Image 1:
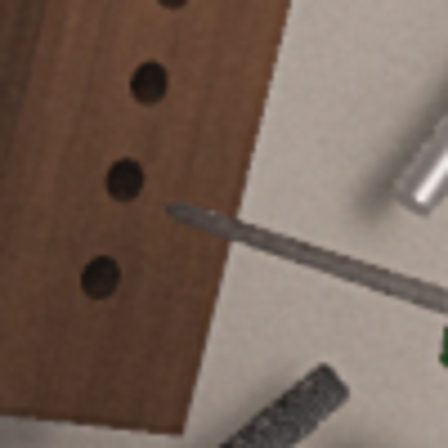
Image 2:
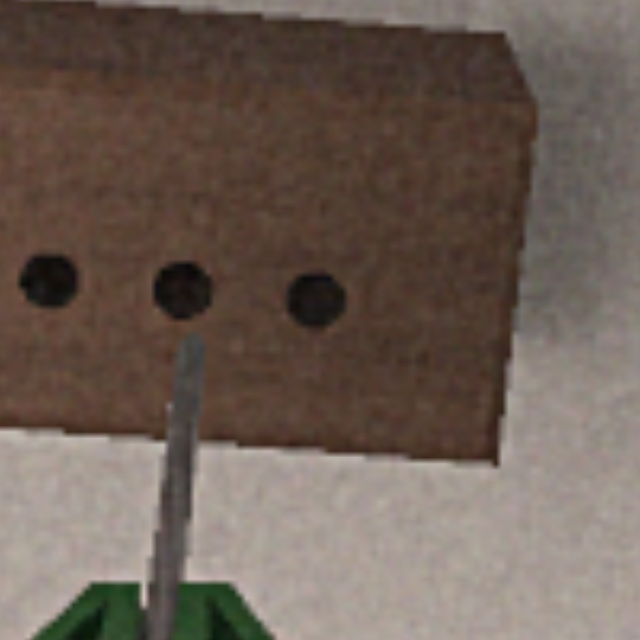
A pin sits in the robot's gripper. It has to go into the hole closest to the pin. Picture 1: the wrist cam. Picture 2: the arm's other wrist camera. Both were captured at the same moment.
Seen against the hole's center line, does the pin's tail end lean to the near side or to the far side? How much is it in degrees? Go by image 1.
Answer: 0°
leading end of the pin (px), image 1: [163, 205]
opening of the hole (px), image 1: [125, 180]
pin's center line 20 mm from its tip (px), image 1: [295, 250]
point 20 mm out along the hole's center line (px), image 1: [245, 221]
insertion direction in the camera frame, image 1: [-0.51, -0.10, 0.86]
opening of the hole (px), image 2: [183, 290]
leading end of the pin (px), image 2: [193, 334]
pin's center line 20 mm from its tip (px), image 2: [181, 448]
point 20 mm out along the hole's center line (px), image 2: [171, 392]
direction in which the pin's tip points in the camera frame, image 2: [0.01, -0.26, 0.97]
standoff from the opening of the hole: 8 mm
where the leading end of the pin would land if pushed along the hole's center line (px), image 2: [197, 296]
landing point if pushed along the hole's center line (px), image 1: [119, 190]
